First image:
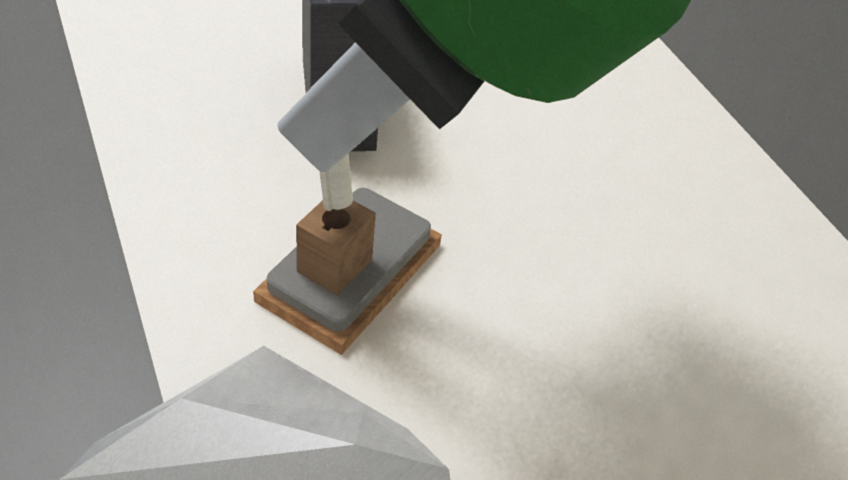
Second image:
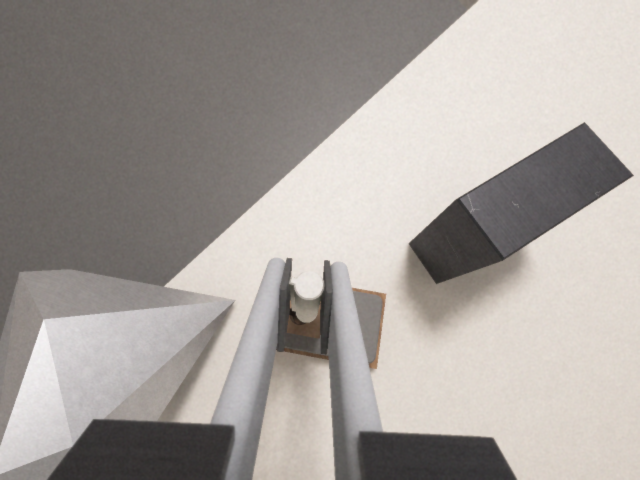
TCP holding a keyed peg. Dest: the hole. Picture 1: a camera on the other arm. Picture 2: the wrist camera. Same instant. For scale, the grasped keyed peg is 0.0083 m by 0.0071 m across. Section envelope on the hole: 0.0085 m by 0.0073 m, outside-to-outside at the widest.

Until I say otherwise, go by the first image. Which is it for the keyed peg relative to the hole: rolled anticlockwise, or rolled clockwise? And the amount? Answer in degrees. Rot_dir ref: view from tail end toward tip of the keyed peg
Clockwise, 4°
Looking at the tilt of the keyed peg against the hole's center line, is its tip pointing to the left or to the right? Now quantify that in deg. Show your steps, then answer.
Tip at (339, 201)
10 mm back along its center line: (335, 169)
If it were straight, that would be at (339, 172)
The difference has a component of 4.5 px to the left
At about 4.09 px/mm, that's 4.5 / 4.09 = 1.1 mm
Its tail end leans asin(1.1 / 10) = 6° that way, so its tip points to the right
Answer: Right, 6°
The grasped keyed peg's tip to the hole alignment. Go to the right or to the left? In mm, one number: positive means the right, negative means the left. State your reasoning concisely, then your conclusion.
Tip at (339, 201), hole at (336, 218)
Gap along the axis ≈ 3.8 mm
Pushed straight in, it lands at (338, 211)
Its miss has a component of 2.2 px to the right
Scale that way ≈ 3.93 px/mm
Offset = 2.2 / 3.93 = 0.6 mm
Answer: -0.6
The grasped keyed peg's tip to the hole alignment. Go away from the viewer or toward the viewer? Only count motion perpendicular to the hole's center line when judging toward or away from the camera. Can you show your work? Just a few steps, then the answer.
Tip at (339, 201), hole at (336, 218)
Gap along the axis ≈ 3.8 mm
Pushed straight in, it lands at (338, 211)
Its miss has a component of 6.8 px away from the viewer
Scale that way ≈ 2.84 px/mm
Offset = 6.8 / 2.84 = 2.4 mm
Answer: Toward
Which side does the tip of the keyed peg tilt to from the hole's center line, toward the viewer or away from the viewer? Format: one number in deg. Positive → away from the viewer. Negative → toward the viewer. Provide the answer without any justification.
-6
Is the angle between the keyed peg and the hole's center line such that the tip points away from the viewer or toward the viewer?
Toward
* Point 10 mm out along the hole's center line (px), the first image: (337, 190)
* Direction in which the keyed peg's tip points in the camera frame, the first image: [0.02, 0.75, 0.66]
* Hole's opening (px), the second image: (300, 313)
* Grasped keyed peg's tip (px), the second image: (306, 311)
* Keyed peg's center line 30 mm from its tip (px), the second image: (308, 288)
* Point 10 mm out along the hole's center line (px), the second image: (298, 312)
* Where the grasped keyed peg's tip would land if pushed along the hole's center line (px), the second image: (307, 312)
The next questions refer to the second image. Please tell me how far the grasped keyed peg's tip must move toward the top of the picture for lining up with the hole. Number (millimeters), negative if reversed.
-0.5
